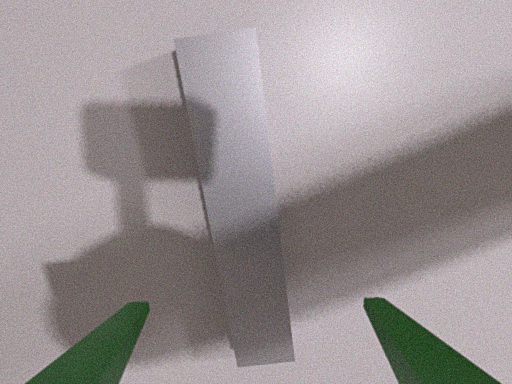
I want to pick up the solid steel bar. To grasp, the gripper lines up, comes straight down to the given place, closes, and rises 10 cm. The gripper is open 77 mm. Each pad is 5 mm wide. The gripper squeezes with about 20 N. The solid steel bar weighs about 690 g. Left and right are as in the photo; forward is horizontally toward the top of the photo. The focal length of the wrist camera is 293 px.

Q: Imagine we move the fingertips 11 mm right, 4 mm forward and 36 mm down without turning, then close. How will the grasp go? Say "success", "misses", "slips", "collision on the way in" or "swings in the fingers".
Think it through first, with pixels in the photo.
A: Open fingertips: (198, 247) and (360, 244)
Their height above the table: 18 mm
Way in: clear.
Between the pads: nothing. They close 2 mm short of it.
Answer: misses

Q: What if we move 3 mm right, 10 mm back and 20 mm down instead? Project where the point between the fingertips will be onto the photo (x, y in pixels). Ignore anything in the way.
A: (263, 292)

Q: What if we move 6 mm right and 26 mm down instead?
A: (268, 264)

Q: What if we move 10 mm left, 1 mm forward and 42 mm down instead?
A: (235, 246)

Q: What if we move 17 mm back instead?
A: (256, 341)

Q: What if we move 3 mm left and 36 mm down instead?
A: (249, 253)

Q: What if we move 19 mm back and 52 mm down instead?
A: (255, 270)

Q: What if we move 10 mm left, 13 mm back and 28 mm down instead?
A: (234, 286)
